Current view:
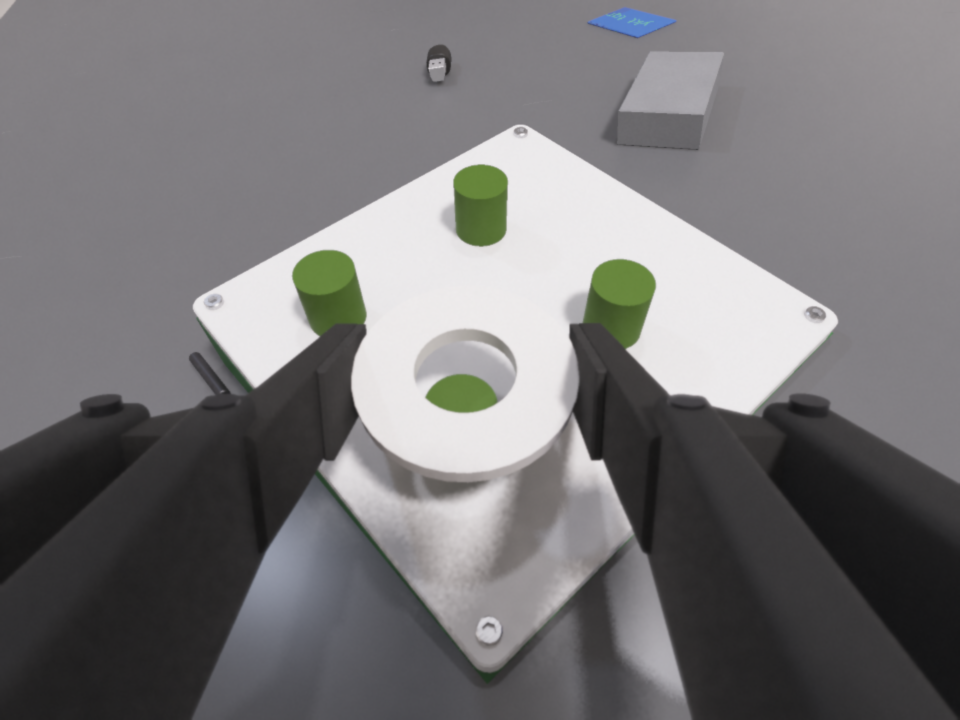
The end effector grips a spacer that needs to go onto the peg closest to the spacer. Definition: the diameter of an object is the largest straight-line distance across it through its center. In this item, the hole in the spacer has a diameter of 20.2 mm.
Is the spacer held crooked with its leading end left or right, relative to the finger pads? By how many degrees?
0 deg

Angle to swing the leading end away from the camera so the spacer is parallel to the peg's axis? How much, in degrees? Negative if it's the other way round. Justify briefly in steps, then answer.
Leading end at (466, 380)
10 mm back along its center line: (464, 350)
If it were straight, that would be at (464, 350)
The difference has a component of 0.0 px towards the camera
At about 4.29 px/mm, that's 0.0 / 4.29 = 0.0 mm
Its rear end leans asin(0.0 / 10) = 0° that way
So: 0

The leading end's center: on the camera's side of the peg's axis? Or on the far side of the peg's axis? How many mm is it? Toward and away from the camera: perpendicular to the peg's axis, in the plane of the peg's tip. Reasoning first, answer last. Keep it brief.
Leading end at (466, 380), peg at (460, 404)
Gap along the axis ≈ 6.4 mm
Pushed straight on, it lands at (467, 398)
Its miss has a component of 6.2 px away from the camera
Scale that way ≈ 4.08 px/mm
Offset = 6.2 / 4.08 = 1.5 mm
So: far side, 1.5 mm

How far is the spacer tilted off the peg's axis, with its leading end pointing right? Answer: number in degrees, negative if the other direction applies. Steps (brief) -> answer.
Leading end at (466, 380)
10 mm back along its center line: (464, 350)
If it were straight, that would be at (464, 350)
The difference has a component of 0.0 px left
At about 5.37 px/mm, that's 0.0 / 5.37 = 0.0 mm
Its rear end leans asin(0.0 / 10) = 0° that way
So: 0

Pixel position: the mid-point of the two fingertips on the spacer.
(468, 359)

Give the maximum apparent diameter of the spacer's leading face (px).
220 px

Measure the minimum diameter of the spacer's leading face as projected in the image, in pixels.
183 px

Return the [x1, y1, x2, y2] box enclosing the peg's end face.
[423, 374, 497, 437]

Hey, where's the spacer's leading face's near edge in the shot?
(473, 482)

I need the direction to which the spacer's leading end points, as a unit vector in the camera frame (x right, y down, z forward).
[0.01, 0.59, 0.81]

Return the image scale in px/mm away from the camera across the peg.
4.1

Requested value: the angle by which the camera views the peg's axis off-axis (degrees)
32 deg
